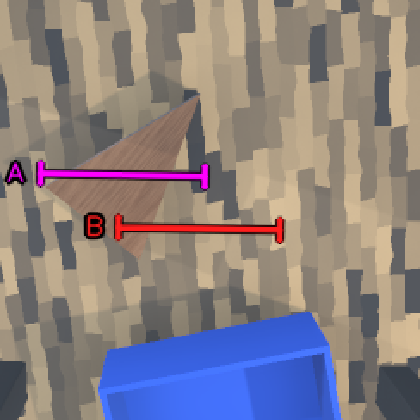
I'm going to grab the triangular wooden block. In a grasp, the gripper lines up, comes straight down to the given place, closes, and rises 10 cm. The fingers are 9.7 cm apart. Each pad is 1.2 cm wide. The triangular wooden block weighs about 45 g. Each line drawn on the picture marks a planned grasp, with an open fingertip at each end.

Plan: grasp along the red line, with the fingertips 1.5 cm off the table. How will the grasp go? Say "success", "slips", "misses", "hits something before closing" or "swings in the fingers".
hits something before closing
